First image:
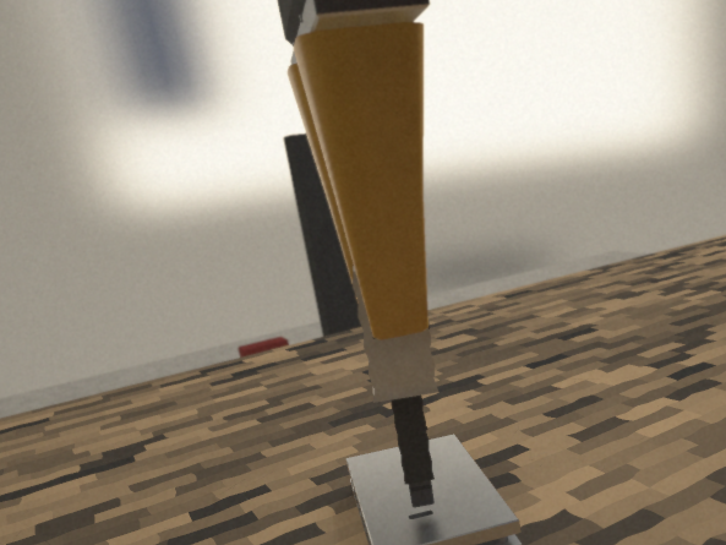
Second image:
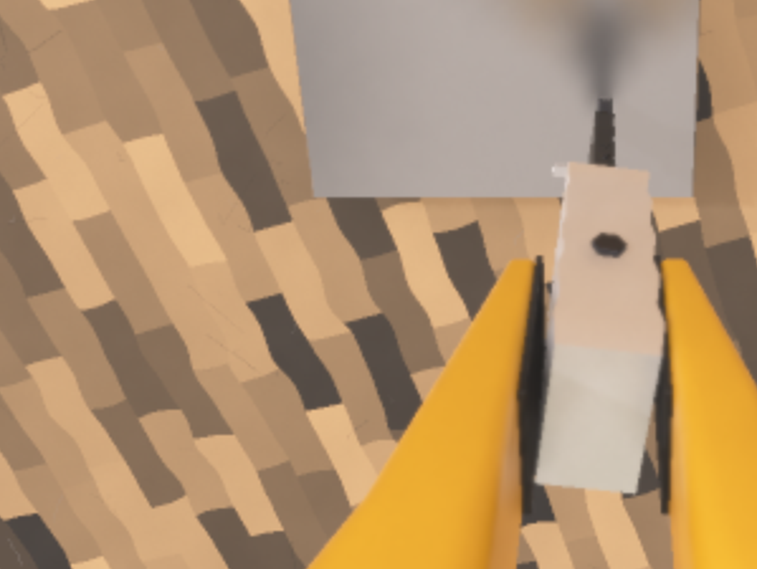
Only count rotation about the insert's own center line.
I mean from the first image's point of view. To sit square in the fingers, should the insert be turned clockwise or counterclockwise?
counterclockwise
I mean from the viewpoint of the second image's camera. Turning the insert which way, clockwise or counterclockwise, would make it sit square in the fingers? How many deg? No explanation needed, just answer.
counterclockwise, 8 deg
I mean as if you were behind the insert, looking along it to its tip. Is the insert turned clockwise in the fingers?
yes
